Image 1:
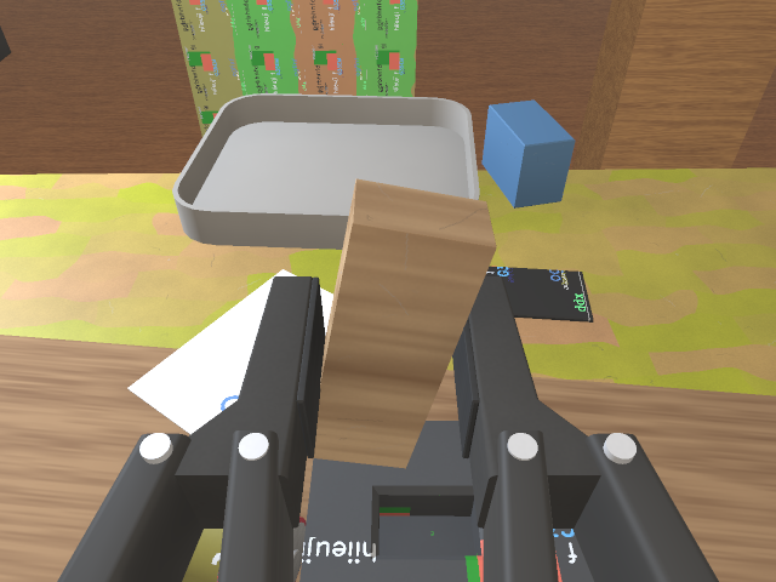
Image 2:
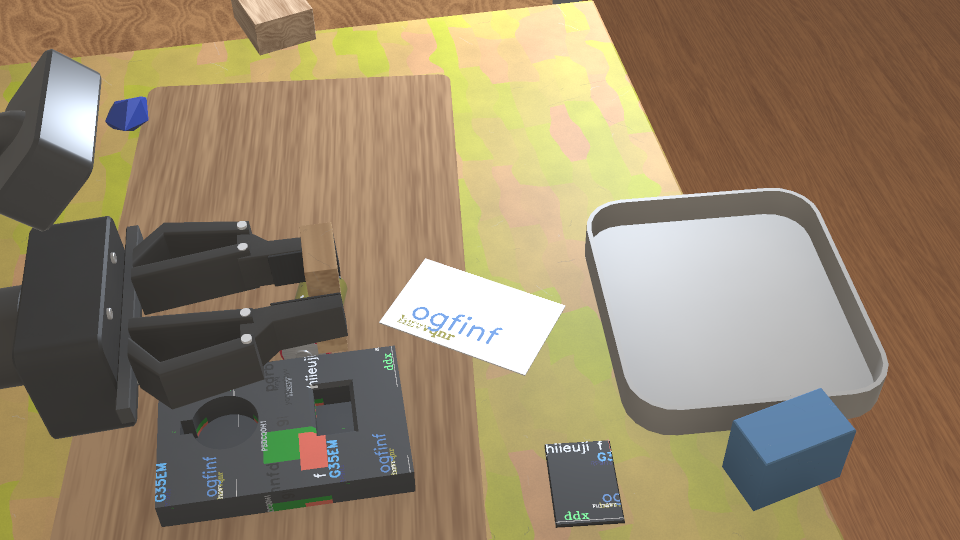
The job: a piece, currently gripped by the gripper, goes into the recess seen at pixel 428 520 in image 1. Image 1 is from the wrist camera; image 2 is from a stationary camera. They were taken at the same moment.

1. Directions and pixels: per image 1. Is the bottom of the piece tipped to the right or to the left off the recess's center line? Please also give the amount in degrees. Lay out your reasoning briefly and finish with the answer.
Bottom at [357, 438]
50 mm back along its center line: [399, 294]
If it were straight, that would be at [348, 290]
The difference has a component of 51.0 px to the right
At about 5.12 px/mm, that's 51.0 / 5.12 = 10.0 mm
Its back end leans asin(10.0 / 50) = 12° that way, so its bottom points to the left
Final answer: 12 degrees left
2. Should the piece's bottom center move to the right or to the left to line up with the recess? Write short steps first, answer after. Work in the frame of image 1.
Bottom at [357, 438], recess at [428, 520]
Gap along the axis ≈ 34.8 mm
Pushed straight in, it lands at [361, 507]
Its miss has a component of 67.3 px to the left
Scale that way ≈ 3.48 px/mm
Offset = 67.3 / 3.48 = 19.3 mm
Final answer: right
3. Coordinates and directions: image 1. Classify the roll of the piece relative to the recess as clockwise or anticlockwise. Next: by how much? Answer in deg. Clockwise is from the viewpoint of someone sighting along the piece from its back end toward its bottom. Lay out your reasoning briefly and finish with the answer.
Across its bottom, its midline runs from [308, 432] to [405, 444]
Matched to the recess, that would run from [308, 432] to [405, 444]
So it's rolled about 0°
Final answer: 0 degrees
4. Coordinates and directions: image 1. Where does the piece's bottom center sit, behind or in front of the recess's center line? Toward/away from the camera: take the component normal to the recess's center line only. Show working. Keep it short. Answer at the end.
Image 1: bottom at [357, 438], recess at [428, 520]
Image 2: bottom at [330, 329], recess at [332, 407]
Let g be the gap along the axis, d the offset away from image 1's camera, and s the offset to the right in image 1
s ≈ -19.4 mm
In image 1 it looks 16.9 mm out along the axis: 0.45 g + 0.88 d + 0.1 s = 16.9
In image 2 it looks 36.7 mm out along the axis: 0.63 g - 0.05 d - 0.78 s = 36.7
Solving: g = 34.5 mm, d = 3.8 mm
Final answer: behind
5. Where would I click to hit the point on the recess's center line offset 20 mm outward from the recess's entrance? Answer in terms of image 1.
[432, 483]
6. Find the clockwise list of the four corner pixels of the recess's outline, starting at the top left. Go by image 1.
[378, 491], [475, 491], [482, 552], [377, 552]
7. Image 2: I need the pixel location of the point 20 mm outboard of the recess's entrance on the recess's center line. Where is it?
[328, 381]
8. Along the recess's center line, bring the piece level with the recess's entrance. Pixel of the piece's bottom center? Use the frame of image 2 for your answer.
[337, 376]
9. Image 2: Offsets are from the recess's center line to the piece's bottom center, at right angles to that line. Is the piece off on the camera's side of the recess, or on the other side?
the other side
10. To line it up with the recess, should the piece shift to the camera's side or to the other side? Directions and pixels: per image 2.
the camera's side
